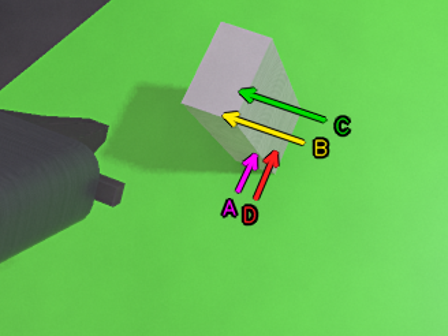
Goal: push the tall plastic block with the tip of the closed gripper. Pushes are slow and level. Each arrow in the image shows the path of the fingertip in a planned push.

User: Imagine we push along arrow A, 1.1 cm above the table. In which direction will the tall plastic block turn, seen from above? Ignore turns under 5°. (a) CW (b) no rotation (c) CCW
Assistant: b
